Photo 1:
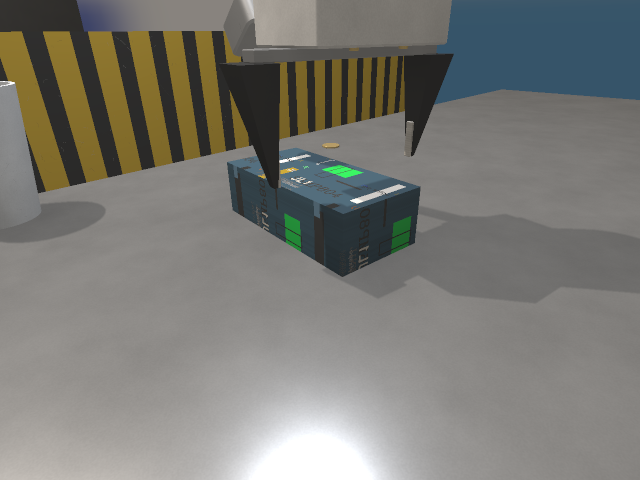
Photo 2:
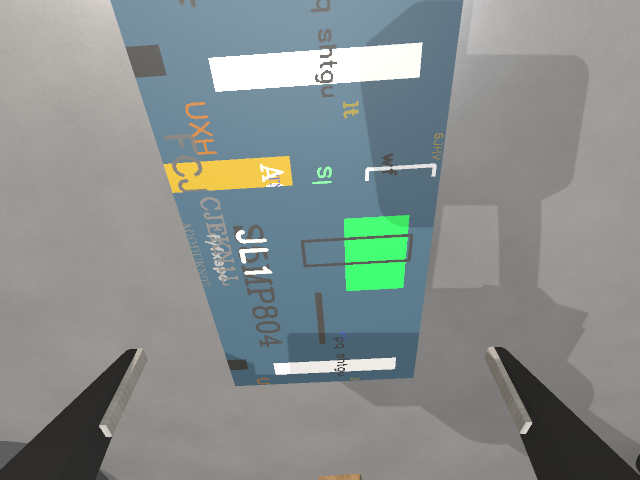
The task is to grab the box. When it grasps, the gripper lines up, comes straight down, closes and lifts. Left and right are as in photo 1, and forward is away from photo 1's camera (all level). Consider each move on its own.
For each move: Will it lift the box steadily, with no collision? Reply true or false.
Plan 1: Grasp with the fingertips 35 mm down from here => true
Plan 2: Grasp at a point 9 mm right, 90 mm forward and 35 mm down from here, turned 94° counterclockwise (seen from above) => false
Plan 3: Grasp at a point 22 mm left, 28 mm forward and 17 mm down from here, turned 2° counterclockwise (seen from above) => true
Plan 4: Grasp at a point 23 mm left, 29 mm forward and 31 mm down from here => true
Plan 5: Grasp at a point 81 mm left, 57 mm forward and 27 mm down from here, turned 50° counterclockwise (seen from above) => false
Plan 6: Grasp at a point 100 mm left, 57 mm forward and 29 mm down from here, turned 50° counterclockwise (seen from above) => false
